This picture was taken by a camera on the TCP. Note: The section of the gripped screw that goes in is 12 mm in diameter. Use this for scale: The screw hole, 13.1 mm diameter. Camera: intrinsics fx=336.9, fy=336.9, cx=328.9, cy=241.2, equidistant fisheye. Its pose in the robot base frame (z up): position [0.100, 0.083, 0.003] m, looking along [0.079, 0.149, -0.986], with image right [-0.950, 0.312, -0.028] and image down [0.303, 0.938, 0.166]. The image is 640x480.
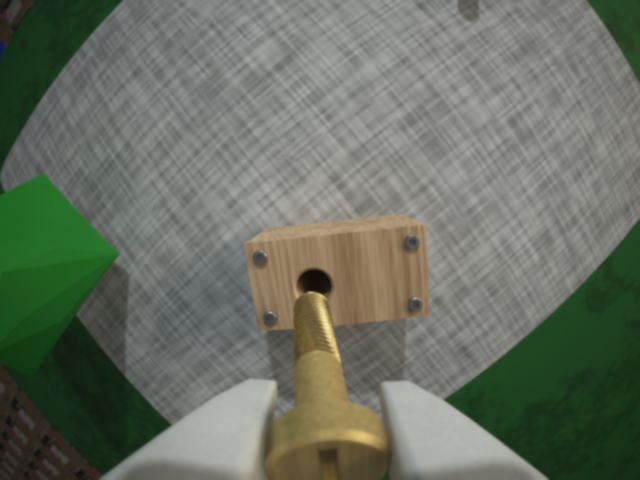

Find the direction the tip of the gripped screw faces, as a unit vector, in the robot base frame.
[0.08, -0.17, -0.98]
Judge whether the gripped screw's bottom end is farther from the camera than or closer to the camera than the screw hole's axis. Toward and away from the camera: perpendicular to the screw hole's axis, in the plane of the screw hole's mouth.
Farther
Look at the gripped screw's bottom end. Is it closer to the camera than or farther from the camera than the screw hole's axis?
Farther
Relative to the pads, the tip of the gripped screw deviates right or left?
Left
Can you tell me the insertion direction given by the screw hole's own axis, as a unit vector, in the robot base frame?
[0.00, 0.00, -1.00]
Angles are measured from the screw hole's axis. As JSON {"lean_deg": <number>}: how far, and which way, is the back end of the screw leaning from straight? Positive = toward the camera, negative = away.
{"lean_deg": -6}
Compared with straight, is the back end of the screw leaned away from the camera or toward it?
Away from the camera
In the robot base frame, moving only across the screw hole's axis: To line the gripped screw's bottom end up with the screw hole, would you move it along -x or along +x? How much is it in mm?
-x, 0.8 mm
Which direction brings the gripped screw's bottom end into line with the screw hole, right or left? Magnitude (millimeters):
Left, 0.8 mm
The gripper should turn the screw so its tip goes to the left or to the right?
So the tip goes to the right.
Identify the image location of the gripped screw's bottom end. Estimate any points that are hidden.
(311, 307)
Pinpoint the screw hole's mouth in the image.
(313, 287)
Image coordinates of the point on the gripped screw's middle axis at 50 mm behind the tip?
(323, 421)
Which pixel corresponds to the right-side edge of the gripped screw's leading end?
(328, 309)
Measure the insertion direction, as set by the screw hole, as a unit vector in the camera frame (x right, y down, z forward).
[0.03, -0.17, 0.99]
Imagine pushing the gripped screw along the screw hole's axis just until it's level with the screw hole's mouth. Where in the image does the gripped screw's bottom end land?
(314, 295)
